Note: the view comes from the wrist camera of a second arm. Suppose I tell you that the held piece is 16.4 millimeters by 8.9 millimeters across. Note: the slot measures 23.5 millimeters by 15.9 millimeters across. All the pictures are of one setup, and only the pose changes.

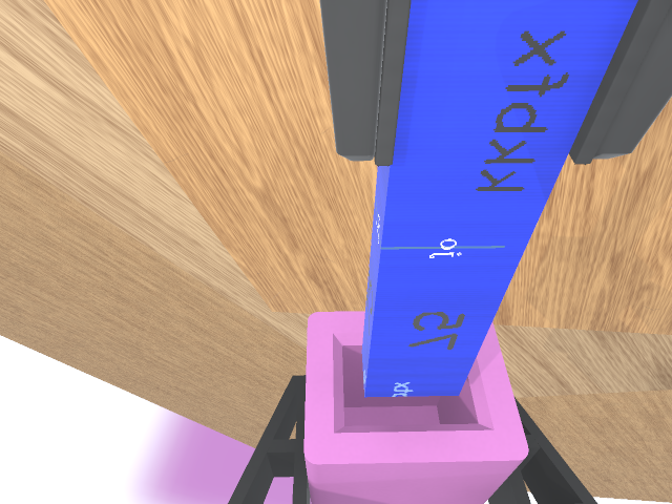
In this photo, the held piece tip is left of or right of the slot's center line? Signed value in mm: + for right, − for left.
0.0

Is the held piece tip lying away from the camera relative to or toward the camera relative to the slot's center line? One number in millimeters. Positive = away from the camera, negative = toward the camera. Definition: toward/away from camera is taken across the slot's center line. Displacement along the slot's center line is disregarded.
0.0

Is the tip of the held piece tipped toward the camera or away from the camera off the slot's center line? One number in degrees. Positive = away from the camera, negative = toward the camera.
0
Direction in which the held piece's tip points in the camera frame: [-0.01, 0.67, 0.75]

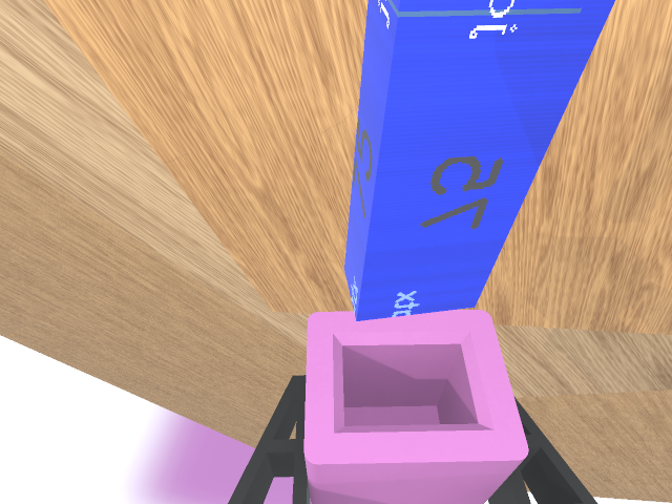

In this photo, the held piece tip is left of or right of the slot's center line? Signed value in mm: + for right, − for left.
-3.0

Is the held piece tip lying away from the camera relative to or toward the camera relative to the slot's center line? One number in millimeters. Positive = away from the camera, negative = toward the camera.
-1.0
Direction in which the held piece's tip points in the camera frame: [-0.05, 0.67, 0.75]

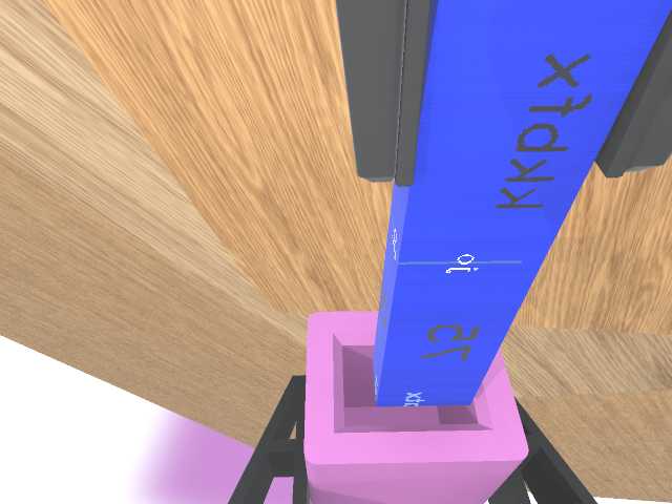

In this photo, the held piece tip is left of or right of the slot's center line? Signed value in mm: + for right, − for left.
2.3

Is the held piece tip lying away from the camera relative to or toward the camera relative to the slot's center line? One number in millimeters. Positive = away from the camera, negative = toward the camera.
-0.4

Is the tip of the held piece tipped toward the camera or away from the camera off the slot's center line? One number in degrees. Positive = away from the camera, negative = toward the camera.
0
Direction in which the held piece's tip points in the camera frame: [0.00, 0.67, 0.75]

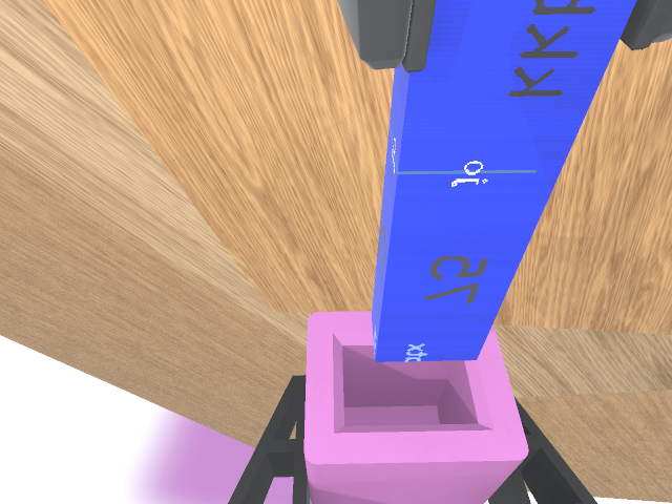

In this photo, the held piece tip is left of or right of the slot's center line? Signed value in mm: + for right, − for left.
0.7

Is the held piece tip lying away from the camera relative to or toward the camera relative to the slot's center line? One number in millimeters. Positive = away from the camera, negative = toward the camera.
2.1

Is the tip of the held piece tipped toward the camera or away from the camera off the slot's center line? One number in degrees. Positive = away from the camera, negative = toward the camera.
0
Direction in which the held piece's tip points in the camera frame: [0.00, 0.67, 0.74]

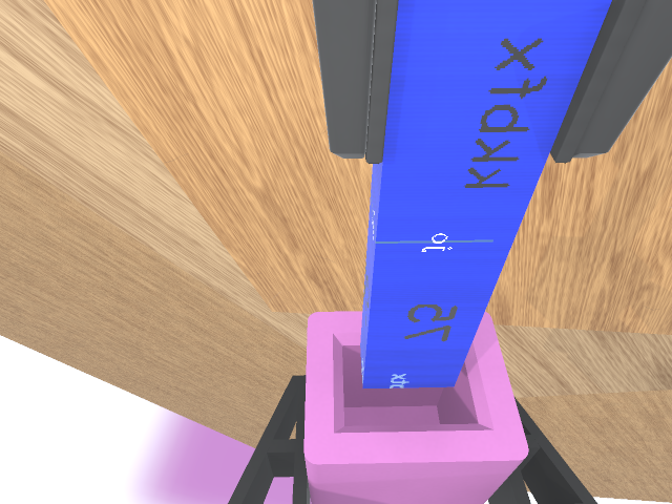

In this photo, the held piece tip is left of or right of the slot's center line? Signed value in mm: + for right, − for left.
-0.9

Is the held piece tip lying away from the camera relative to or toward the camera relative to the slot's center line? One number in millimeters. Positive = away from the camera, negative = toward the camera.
2.2

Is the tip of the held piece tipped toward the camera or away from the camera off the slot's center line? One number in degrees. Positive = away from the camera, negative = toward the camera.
0
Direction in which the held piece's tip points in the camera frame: [0.00, 0.67, 0.74]

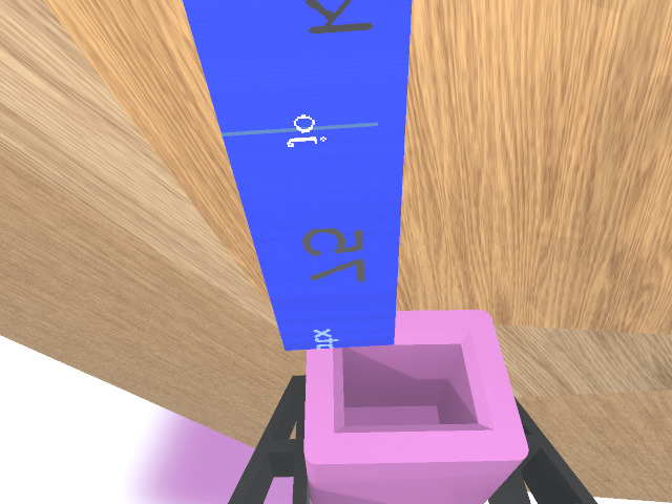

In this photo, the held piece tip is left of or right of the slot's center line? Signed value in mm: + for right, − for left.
-12.7

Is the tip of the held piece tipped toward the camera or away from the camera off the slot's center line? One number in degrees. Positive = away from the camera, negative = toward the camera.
1
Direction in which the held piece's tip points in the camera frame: [0.06, 0.66, 0.75]

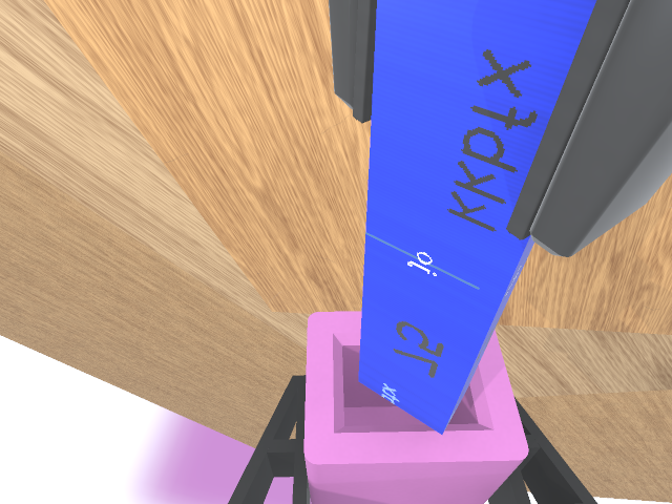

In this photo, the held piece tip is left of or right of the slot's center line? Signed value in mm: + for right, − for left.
1.1

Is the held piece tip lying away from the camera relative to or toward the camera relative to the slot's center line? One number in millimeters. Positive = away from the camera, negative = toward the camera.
-2.7

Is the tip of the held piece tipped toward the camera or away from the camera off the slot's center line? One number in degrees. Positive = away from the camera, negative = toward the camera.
1
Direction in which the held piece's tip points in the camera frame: [0.01, 0.65, 0.76]

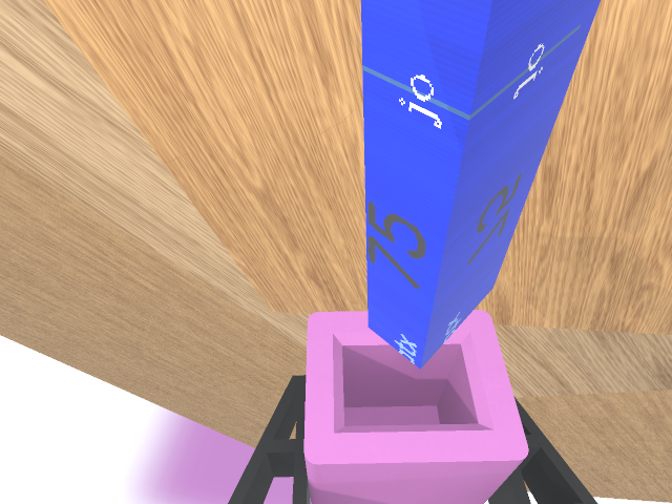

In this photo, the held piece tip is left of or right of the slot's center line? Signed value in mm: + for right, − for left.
0.9

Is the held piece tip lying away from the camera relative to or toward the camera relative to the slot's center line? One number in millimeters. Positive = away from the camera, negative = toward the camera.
-2.3

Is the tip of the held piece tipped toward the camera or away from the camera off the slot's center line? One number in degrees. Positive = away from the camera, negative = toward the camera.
6
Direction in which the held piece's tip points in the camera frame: [0.06, 0.60, 0.80]
